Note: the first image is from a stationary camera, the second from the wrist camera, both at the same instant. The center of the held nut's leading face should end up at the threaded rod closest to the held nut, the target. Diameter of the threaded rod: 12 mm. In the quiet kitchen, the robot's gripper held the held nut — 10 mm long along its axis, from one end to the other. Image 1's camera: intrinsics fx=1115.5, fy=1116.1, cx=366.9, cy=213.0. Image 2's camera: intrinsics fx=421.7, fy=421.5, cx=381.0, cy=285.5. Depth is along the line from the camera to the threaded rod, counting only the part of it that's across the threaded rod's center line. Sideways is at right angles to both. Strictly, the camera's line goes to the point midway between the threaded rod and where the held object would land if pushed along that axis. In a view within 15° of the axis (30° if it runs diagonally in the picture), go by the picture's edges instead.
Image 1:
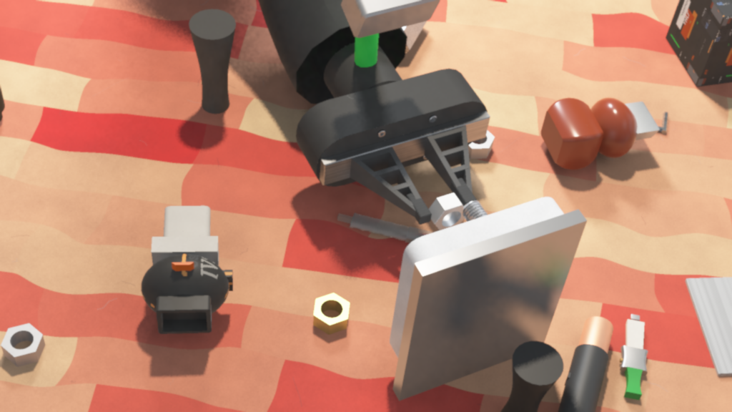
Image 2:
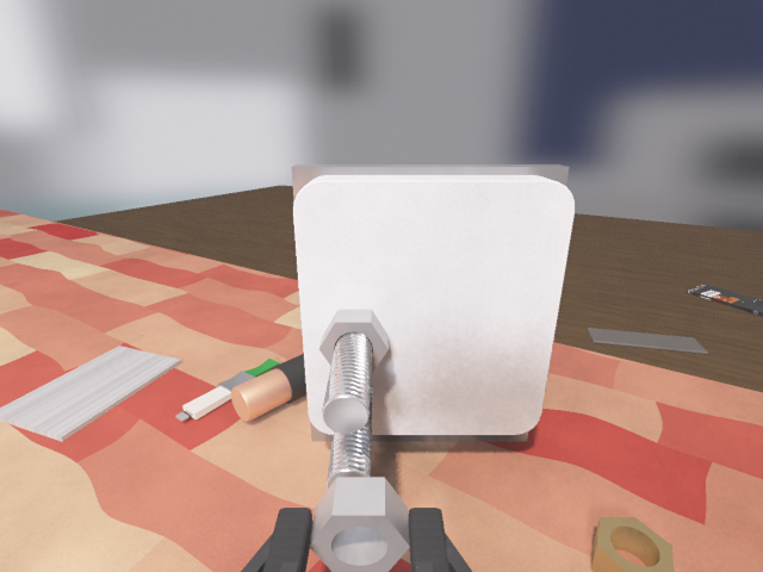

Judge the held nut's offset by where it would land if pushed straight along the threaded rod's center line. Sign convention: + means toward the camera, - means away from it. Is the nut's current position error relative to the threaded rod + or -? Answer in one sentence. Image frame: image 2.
The error is +.
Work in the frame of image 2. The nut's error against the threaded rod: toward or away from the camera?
Toward
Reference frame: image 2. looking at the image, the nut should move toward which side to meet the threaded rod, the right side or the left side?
the left side
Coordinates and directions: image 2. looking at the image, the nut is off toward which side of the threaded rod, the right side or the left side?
the right side
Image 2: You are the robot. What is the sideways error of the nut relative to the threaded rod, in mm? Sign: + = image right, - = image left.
+3.7 mm
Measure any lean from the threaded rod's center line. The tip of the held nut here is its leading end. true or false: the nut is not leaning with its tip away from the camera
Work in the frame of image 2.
true
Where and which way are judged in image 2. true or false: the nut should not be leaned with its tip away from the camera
false
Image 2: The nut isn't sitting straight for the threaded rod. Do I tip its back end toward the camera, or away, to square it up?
Toward
